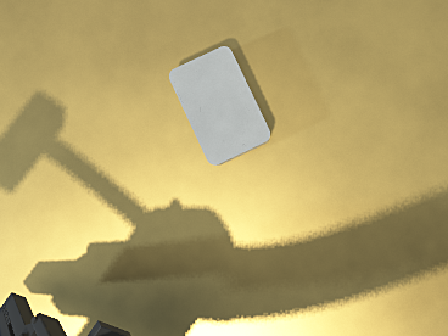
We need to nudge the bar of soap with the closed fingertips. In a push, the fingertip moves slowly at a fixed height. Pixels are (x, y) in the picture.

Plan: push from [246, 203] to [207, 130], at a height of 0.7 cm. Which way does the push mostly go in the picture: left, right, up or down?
up

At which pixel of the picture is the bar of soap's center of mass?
[220, 106]

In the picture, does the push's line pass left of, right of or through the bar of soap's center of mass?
Left of it

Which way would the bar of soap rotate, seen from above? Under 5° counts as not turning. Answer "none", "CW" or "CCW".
CW
